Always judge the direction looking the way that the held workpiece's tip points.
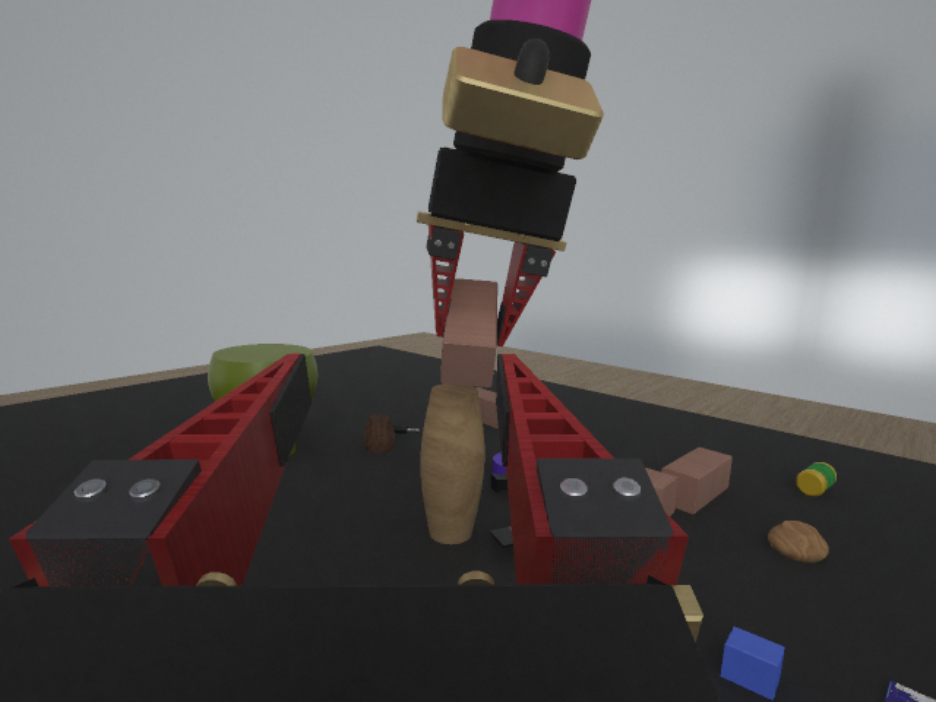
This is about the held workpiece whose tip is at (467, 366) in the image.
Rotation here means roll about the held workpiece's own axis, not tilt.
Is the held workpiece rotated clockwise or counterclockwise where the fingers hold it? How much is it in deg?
clockwise, 9.9°

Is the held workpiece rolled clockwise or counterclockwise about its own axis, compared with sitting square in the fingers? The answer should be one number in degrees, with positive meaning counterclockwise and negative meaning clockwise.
-9.9
